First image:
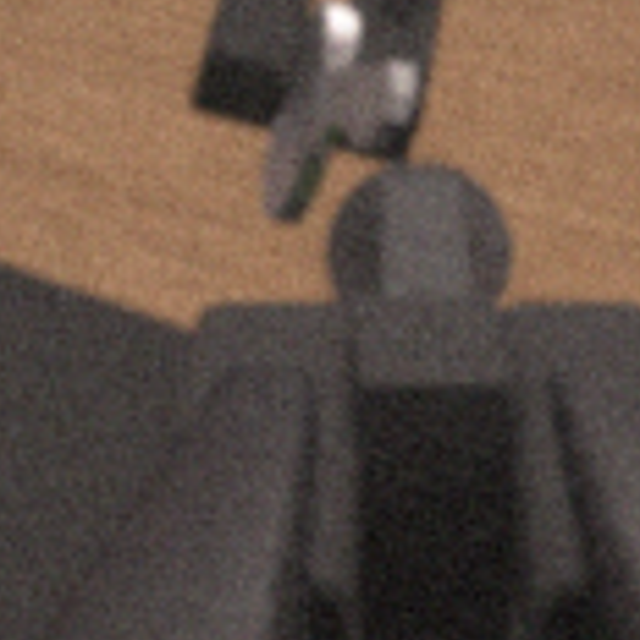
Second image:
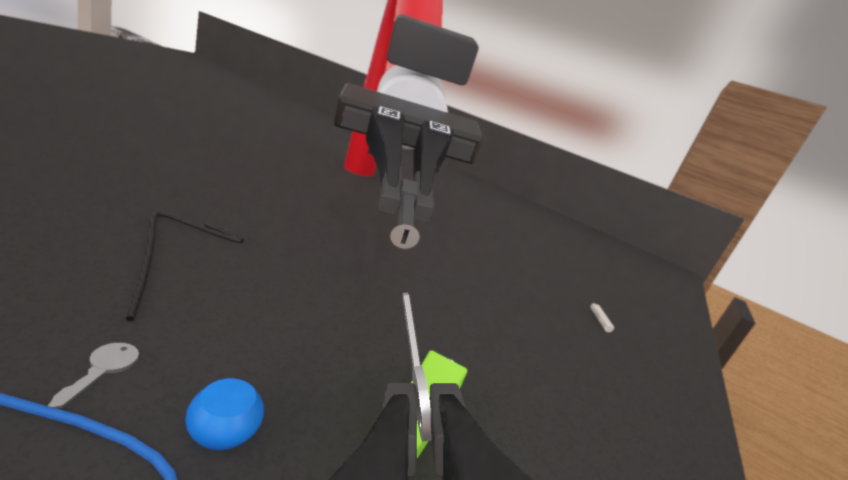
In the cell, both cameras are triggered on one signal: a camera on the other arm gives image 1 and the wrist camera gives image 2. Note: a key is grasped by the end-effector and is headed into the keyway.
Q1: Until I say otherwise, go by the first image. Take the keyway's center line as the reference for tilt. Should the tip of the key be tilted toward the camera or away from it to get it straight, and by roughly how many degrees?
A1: Away from the camera, 13.5°

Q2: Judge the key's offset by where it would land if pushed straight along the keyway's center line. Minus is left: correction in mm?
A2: 0.9 mm

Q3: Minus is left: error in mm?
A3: -0.9 mm

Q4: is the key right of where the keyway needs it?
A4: no

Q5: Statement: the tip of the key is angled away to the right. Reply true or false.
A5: true

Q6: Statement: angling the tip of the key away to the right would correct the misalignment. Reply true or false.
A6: false

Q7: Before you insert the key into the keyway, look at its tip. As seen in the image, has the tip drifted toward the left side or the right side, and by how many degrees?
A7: The right side, 13.5 degrees

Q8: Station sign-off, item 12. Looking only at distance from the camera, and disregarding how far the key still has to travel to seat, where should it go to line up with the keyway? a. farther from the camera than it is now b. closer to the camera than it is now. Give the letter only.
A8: a

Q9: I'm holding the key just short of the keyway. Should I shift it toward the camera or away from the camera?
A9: I should shift it away from the camera.

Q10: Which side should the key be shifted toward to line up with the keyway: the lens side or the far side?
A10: the far side
